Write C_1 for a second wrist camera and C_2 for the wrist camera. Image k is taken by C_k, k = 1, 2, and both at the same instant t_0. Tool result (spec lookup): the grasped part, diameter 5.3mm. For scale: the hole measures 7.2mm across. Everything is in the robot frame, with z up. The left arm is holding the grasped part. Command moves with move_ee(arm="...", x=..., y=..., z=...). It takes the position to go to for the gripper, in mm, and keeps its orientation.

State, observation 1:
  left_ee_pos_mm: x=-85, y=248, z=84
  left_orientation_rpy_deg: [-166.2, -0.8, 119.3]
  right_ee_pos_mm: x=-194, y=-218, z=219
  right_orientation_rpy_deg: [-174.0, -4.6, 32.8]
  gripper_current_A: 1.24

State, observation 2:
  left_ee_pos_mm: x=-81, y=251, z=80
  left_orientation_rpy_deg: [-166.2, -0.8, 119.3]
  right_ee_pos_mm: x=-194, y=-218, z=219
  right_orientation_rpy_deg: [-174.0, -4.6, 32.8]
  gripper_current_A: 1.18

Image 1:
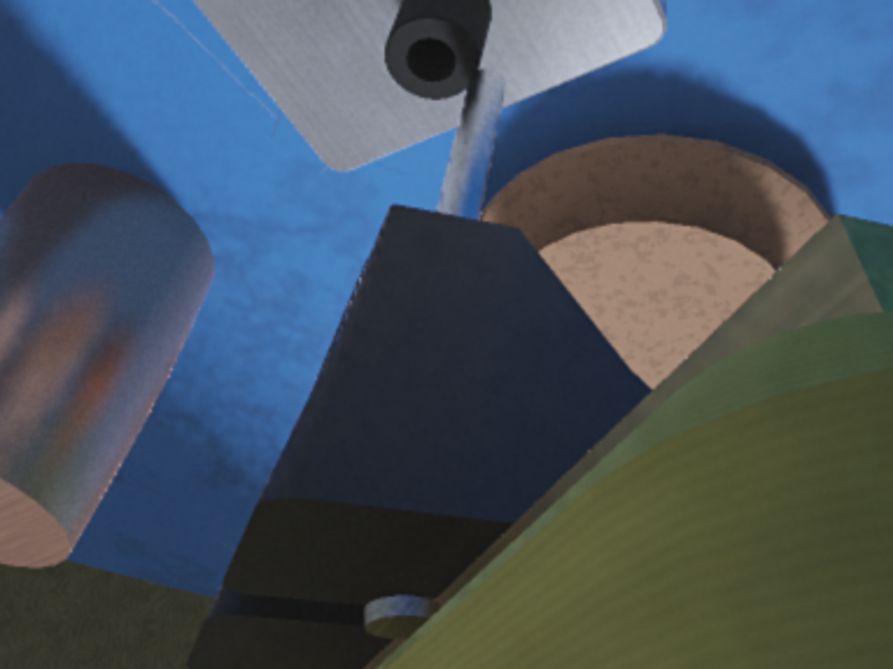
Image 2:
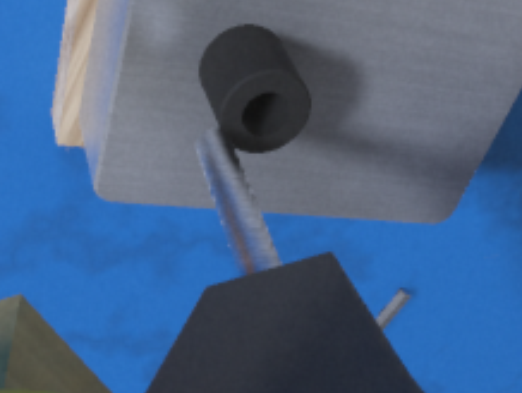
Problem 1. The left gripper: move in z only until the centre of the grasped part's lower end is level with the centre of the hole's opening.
move_ee(arm="left", x=-81, y=251, z=80)
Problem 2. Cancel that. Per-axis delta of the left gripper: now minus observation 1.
x=4, y=3, z=-4
